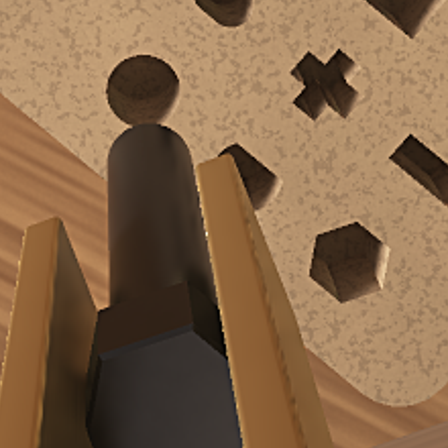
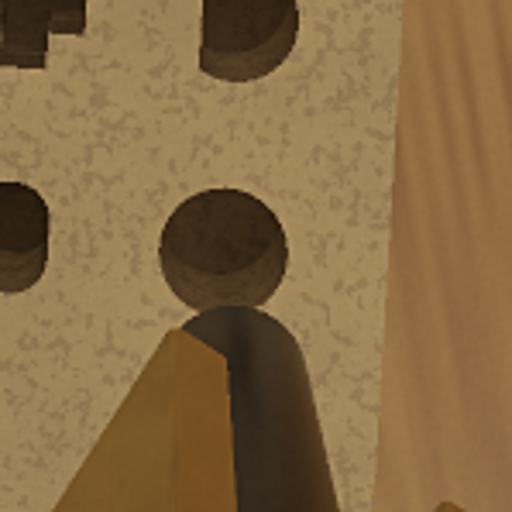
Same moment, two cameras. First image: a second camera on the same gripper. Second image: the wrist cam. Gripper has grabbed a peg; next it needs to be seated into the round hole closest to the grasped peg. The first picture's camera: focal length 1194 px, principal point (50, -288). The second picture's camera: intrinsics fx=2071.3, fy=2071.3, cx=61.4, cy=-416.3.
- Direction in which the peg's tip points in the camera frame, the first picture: [0.04, -0.05, 1.00]
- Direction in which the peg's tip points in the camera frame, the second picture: [0.03, 0.01, 1.00]
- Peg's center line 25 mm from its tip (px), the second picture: (249, 496)
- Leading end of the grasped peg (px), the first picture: (149, 164)
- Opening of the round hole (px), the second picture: (223, 252)
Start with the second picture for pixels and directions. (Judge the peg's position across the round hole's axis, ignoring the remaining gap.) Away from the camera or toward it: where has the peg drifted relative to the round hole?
Away from it
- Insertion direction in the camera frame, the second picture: [0.03, 0.01, 1.00]
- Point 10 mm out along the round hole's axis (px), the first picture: (145, 111)
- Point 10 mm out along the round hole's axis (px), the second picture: (227, 283)
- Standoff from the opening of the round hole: 34 mm
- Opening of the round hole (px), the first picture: (143, 91)
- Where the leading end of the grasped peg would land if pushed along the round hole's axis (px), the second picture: (218, 260)
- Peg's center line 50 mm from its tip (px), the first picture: (168, 347)
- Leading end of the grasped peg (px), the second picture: (233, 379)
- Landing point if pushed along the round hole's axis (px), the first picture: (141, 86)
